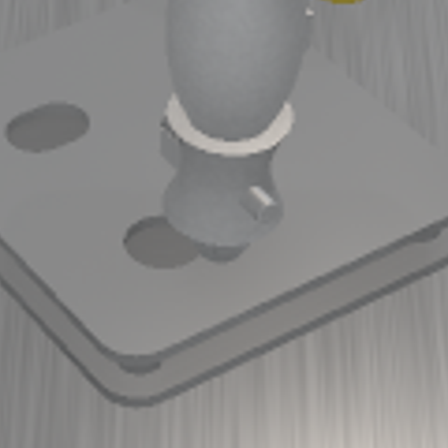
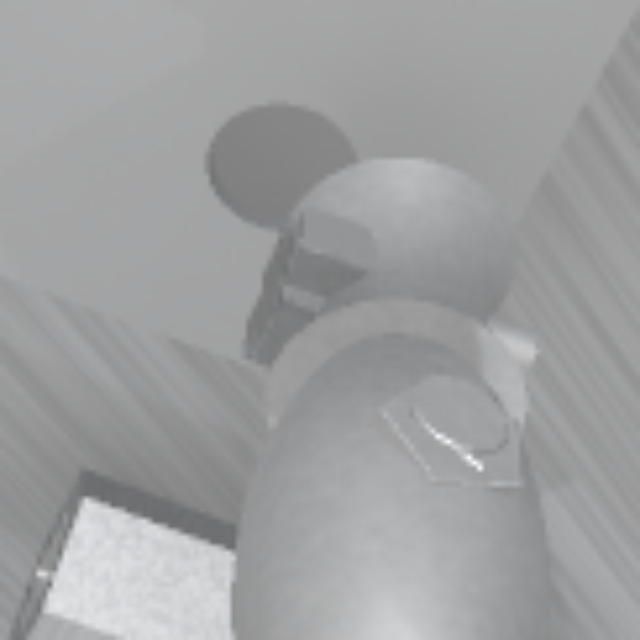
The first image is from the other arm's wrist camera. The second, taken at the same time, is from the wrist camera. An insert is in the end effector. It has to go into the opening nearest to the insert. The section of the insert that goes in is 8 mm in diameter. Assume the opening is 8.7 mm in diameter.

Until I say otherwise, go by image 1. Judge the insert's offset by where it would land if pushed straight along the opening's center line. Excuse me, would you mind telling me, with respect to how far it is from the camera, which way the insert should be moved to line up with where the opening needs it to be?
Farther from the camera
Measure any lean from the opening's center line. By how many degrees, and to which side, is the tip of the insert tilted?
2° to the left
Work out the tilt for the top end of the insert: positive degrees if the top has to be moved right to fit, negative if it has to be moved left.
-2°
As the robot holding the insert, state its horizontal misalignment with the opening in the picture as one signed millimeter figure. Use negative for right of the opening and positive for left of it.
-5.9 mm
